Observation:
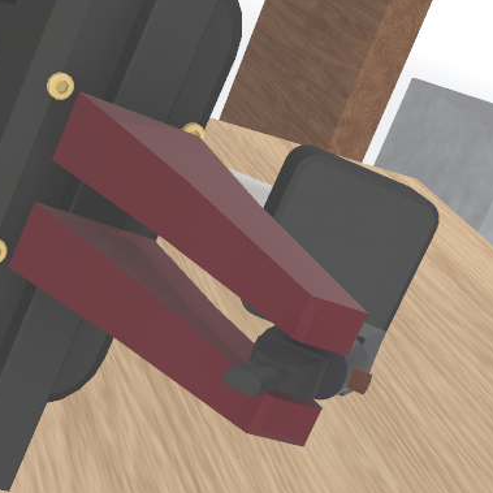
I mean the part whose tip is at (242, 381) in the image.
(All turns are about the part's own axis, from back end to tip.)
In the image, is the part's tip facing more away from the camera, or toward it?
Toward
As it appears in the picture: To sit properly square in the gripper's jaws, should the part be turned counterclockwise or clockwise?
Clockwise
